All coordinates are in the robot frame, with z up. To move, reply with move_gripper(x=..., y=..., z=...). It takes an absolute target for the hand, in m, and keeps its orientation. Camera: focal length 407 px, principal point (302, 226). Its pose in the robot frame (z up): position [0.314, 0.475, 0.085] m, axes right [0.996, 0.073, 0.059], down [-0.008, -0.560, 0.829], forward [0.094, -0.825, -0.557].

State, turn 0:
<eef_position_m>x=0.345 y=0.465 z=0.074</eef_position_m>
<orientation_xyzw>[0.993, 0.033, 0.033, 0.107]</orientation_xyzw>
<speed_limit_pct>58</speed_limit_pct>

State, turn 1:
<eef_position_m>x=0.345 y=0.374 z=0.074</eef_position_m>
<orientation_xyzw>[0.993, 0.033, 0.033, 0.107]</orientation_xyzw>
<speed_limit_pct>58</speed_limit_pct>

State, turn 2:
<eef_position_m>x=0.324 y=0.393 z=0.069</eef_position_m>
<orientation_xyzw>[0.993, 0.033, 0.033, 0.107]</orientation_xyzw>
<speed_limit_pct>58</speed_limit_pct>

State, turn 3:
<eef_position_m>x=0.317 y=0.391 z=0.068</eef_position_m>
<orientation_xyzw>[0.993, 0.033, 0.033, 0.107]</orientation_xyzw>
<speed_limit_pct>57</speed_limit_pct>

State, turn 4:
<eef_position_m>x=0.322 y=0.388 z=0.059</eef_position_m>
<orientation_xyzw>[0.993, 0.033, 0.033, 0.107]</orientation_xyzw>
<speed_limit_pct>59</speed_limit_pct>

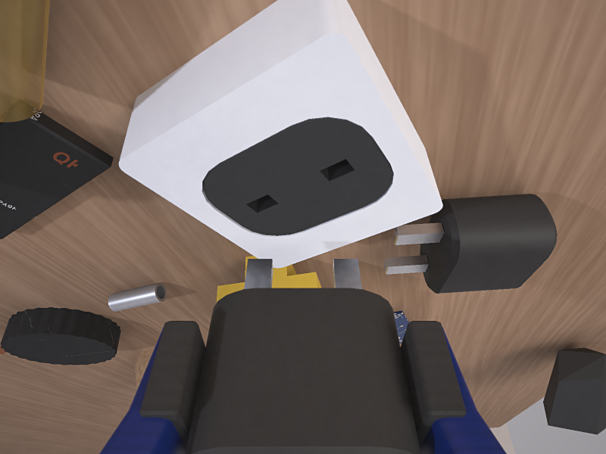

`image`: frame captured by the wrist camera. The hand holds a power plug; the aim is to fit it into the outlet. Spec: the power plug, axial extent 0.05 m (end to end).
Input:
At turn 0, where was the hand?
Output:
x=0.345 y=0.465 z=0.074
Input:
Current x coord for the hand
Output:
0.322 m
